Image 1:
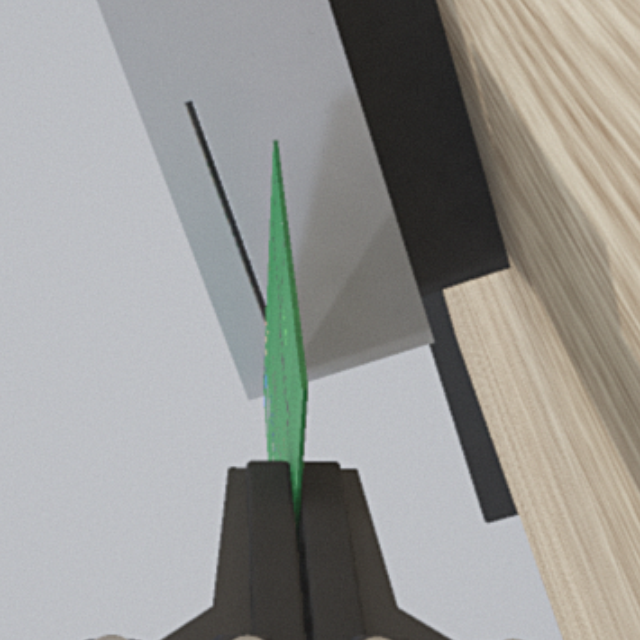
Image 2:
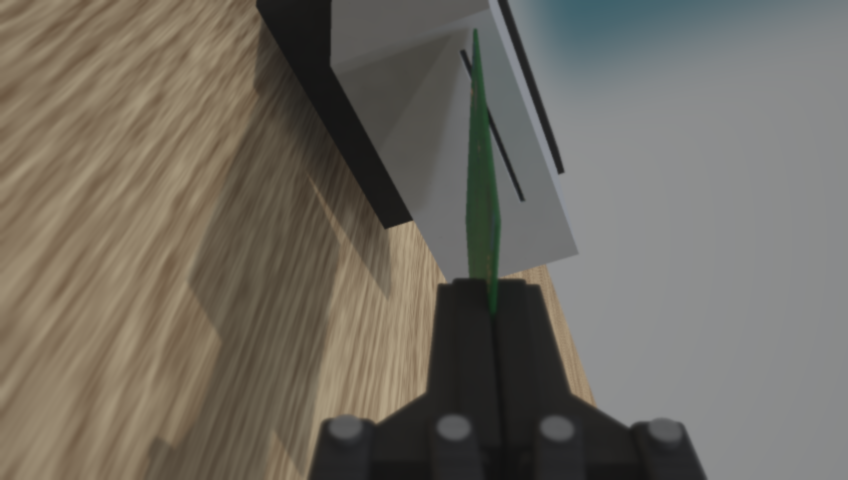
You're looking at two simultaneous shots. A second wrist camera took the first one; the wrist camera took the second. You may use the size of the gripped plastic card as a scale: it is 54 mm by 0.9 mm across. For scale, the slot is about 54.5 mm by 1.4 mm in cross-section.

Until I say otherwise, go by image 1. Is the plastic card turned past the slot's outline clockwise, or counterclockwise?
clockwise

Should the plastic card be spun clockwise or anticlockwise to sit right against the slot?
anticlockwise

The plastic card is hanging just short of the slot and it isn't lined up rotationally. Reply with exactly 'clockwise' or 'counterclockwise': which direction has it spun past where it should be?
clockwise

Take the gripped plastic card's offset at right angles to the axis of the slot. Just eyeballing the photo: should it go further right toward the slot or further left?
It should go further left.

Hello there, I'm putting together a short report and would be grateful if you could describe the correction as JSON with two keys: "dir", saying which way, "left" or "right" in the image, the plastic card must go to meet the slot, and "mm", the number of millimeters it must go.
{"dir": "left", "mm": 7.3}

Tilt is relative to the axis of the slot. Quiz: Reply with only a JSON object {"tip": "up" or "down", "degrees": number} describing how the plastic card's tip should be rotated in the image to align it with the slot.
{"tip": "down", "degrees": 11}

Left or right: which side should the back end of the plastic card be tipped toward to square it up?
Left

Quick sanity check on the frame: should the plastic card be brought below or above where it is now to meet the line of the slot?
Above

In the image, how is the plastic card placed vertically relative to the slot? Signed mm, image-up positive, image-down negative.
-6.1 mm

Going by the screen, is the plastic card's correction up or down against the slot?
The correction is up on the screen.
